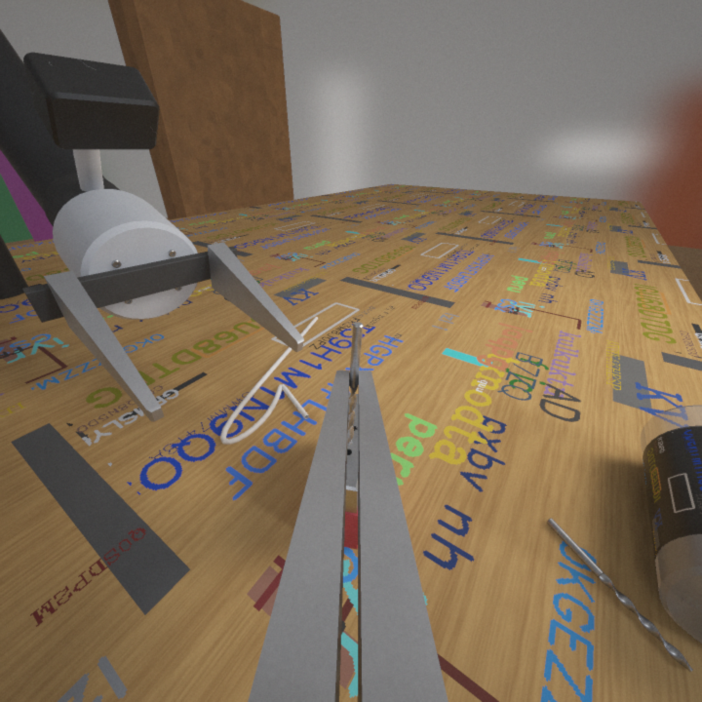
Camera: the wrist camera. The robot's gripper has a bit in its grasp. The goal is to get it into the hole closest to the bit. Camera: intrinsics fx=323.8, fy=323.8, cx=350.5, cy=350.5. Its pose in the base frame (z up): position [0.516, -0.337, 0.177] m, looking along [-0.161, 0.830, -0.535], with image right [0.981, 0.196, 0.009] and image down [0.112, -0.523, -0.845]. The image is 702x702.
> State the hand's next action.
Swing the bit's back end 3 deg left, pivoting on its bottom. Then slide it straight in.
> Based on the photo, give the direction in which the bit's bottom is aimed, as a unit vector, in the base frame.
[-0.05, -0.01, -1.00]
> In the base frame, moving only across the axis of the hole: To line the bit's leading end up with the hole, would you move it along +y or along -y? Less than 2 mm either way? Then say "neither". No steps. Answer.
neither
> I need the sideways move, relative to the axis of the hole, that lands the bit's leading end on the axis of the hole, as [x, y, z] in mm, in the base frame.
[-0.4, -0.4, 0.0]
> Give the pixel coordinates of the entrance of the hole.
(347, 452)
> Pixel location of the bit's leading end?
(348, 444)
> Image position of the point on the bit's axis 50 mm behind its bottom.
(355, 359)
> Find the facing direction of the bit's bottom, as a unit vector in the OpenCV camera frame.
[-0.06, 0.84, 0.54]
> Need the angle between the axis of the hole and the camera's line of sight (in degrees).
40 deg
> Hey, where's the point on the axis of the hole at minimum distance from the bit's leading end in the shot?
(347, 444)
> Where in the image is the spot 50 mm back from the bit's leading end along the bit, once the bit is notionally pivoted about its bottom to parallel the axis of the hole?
(349, 359)
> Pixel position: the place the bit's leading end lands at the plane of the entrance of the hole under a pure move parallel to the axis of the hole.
(348, 451)
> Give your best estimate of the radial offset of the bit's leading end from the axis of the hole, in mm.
0.6 mm
